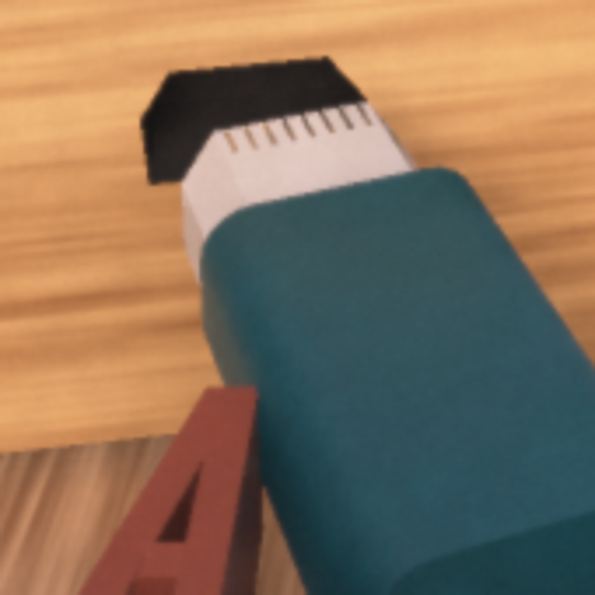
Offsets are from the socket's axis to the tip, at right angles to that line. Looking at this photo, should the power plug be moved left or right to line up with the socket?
It should be moved left.
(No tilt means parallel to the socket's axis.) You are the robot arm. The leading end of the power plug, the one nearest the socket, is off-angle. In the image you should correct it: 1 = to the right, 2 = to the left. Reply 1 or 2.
1
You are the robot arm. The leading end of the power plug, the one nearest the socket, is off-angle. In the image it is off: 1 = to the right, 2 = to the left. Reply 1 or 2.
2
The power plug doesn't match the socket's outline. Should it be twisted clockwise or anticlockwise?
anticlockwise
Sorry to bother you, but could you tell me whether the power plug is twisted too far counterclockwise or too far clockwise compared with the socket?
Clockwise
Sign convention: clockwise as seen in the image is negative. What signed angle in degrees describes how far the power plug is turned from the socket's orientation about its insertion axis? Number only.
-4
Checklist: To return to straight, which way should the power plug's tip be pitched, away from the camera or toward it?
The tip should be pitched 2° toward the camera.
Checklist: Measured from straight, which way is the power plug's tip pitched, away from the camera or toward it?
The tip is pitched 2° away from the camera.
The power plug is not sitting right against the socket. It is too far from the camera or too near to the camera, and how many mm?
Too far from the camera, by 1.5 mm.
